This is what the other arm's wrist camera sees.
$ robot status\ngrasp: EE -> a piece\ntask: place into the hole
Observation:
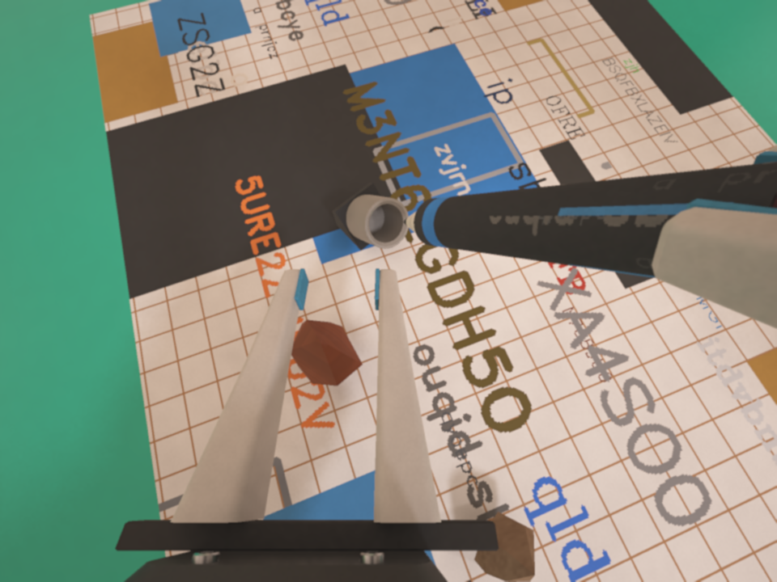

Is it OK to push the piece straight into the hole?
Not yet. Tilt the piece's back end 6° toward the bottom of the picture and 5° away from the viewer, pivoting on its leading end. Move the piece 3 mm toward the bottom of the picture and 2 mm toward the viewer. Then slide it straight in.
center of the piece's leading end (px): [405, 221]
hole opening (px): [388, 224]
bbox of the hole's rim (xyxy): [370, 204, 404, 243]
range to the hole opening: 15.7 cm
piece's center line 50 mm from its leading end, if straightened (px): [481, 241]
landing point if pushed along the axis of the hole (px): [393, 219]
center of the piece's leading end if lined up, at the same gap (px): [399, 227]
